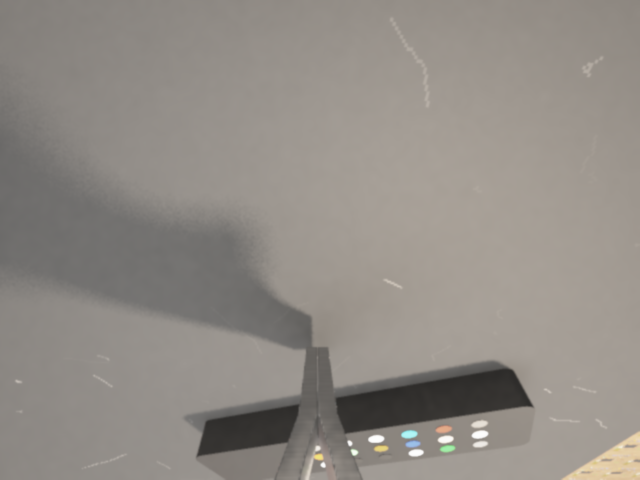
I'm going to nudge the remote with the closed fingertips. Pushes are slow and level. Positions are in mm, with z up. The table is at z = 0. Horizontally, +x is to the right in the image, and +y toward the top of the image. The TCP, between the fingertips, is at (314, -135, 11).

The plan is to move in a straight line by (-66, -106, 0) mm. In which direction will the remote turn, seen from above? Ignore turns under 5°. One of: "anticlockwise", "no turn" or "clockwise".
anticlockwise
